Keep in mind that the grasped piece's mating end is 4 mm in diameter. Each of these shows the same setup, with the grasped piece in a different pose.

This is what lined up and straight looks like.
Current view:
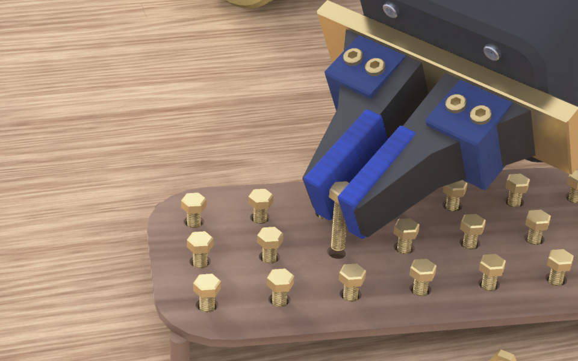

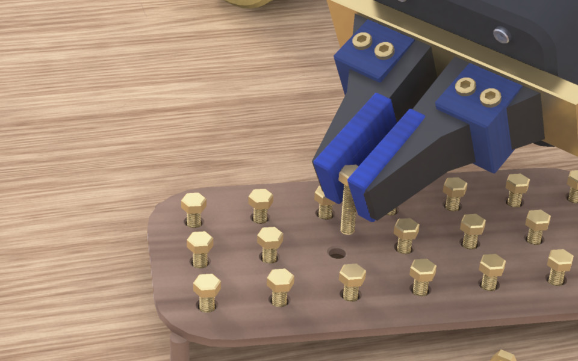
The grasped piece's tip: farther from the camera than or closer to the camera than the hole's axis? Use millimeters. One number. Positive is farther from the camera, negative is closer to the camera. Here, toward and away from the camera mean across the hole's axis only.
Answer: +2.7
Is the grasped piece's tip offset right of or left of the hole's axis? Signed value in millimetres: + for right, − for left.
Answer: +2.3
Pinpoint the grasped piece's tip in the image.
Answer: [347, 230]
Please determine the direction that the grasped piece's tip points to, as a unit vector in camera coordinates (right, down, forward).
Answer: [-0.04, 0.82, 0.57]

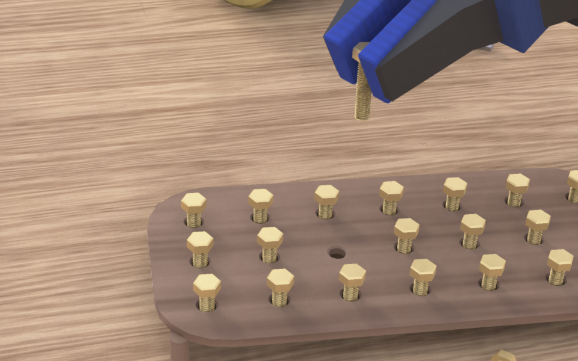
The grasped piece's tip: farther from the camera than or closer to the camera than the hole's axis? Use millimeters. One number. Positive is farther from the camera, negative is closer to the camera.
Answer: +1.1
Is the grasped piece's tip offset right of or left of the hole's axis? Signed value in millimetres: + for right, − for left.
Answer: +3.4
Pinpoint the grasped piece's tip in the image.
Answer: [361, 117]
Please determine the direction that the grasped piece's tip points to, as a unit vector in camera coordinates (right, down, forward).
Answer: [-0.03, 0.83, 0.55]
